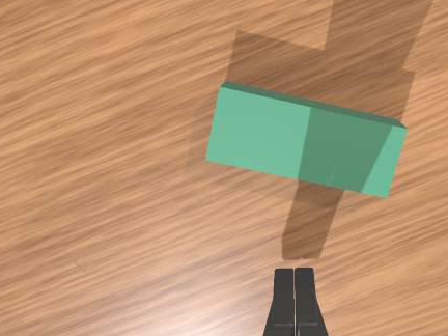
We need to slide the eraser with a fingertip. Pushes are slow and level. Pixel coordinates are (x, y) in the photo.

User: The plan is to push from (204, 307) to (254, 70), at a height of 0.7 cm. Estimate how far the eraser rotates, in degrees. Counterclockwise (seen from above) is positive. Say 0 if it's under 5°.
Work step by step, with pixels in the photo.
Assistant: In the photo, it goes mostly up.
The center of mass is at (305, 139).
The push's line passes left of the center of mass.
Pushing up, left of the center of mass, turns it clockwise.
Answer: -51
